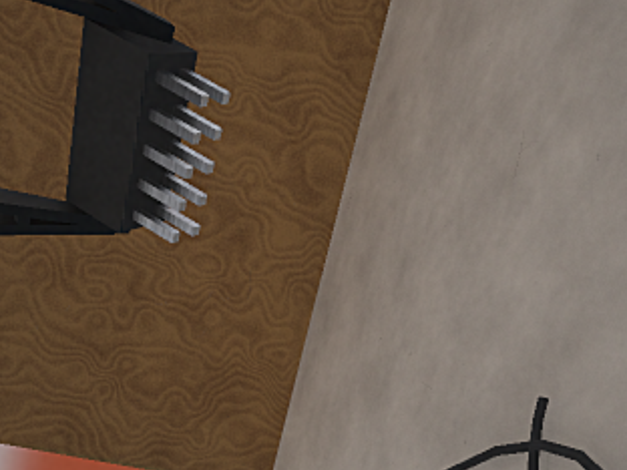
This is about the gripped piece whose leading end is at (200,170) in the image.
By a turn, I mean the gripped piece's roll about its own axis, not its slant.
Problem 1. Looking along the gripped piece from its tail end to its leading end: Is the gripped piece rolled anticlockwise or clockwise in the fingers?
Clockwise
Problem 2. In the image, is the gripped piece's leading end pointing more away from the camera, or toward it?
Toward
